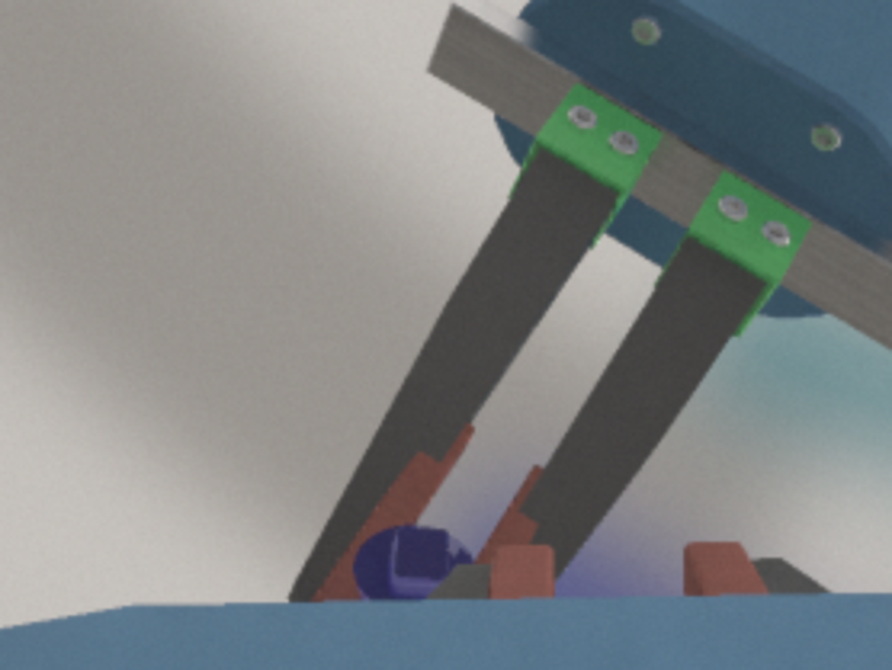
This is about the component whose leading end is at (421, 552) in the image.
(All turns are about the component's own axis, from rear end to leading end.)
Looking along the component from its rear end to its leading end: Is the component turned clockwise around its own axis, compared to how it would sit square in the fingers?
yes
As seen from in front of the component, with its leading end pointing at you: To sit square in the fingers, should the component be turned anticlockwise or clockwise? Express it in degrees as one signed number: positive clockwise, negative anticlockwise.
27.7
